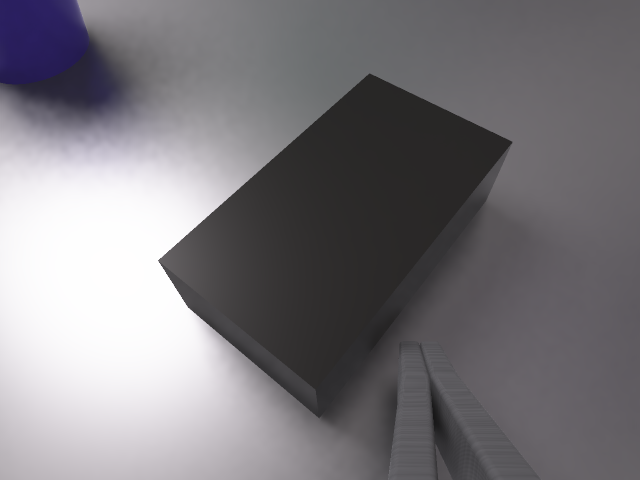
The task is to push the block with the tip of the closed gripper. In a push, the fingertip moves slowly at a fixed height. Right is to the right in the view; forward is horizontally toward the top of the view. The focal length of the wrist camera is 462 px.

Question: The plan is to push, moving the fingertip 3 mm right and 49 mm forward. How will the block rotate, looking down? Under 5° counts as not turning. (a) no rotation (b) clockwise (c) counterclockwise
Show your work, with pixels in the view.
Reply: The push goes from (417, 366) to (409, 235).
In the view, it goes mostly up.
The center of mass is at (347, 226).
The push's line passes right of the center of mass.
Pushing up, right of the center of mass, turns it counterclockwise.
Answer: c

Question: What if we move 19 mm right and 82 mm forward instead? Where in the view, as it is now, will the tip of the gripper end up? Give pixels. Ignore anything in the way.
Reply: (441, 168)
